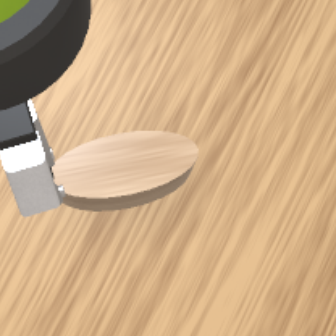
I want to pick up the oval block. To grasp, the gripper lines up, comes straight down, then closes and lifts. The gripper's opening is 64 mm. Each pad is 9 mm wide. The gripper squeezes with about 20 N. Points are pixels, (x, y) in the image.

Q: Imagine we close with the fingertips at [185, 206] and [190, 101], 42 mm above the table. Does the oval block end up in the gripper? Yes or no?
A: No
